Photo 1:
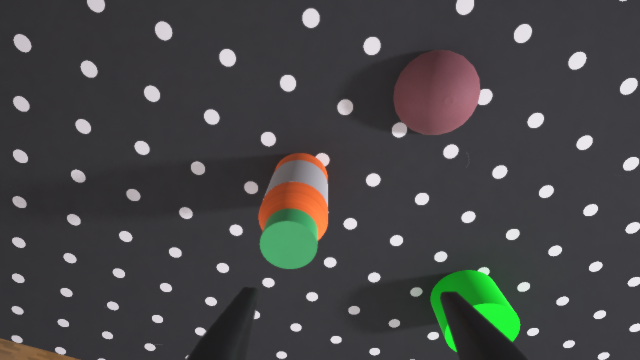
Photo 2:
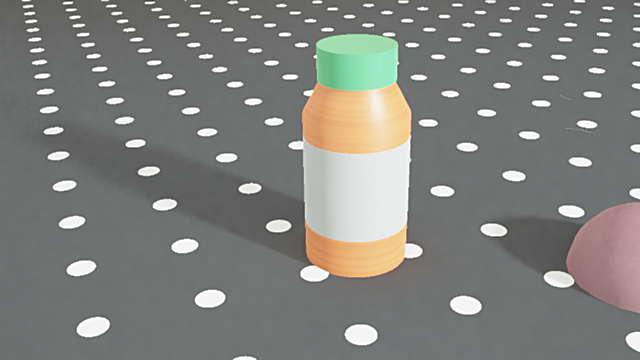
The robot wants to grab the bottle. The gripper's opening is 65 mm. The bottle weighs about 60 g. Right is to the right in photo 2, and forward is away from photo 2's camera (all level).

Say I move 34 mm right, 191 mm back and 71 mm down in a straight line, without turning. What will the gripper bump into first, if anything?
Nothing
